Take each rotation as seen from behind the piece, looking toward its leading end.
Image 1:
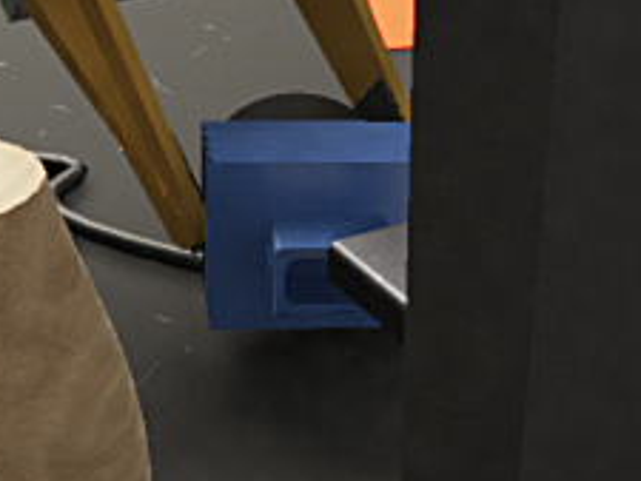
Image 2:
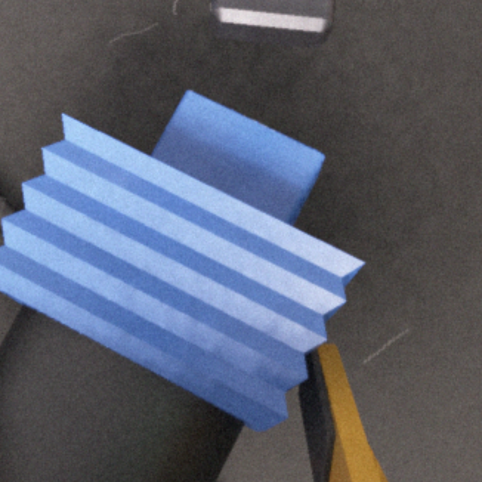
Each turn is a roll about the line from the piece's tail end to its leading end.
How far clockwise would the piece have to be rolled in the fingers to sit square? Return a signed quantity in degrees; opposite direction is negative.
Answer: 4
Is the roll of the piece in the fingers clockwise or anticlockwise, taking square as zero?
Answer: Anticlockwise
